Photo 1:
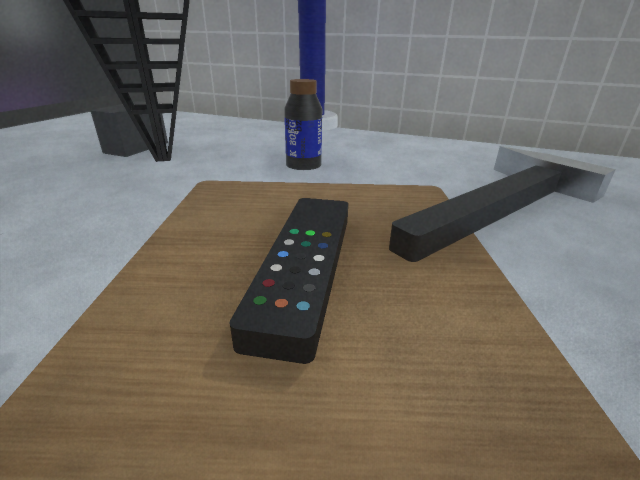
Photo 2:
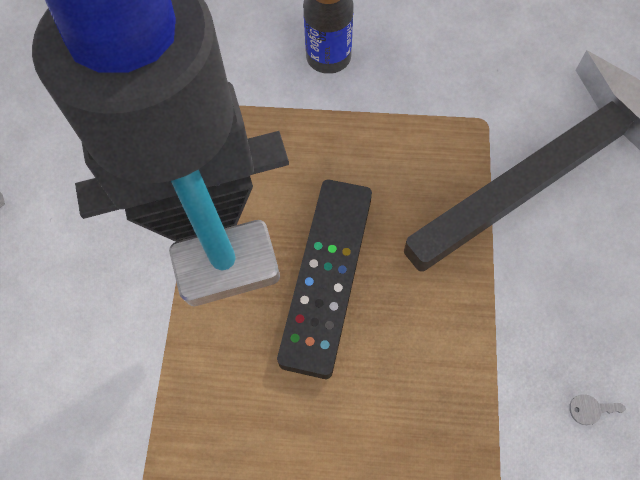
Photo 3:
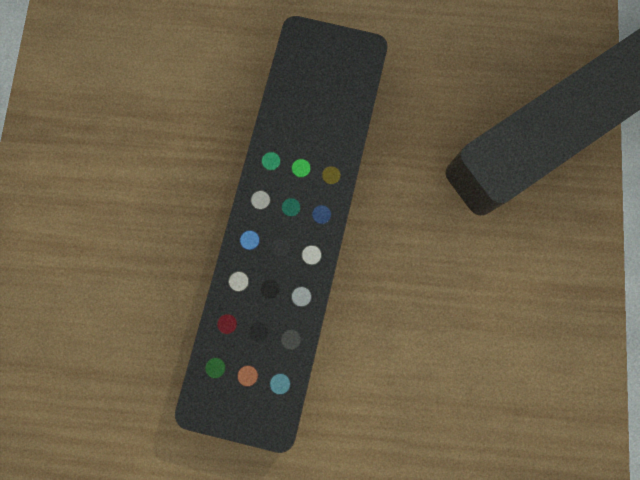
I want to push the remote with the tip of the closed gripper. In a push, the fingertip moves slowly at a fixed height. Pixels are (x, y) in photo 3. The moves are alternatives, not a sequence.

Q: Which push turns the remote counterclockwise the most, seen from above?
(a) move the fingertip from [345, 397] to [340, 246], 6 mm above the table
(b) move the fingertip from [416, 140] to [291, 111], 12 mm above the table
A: (b)
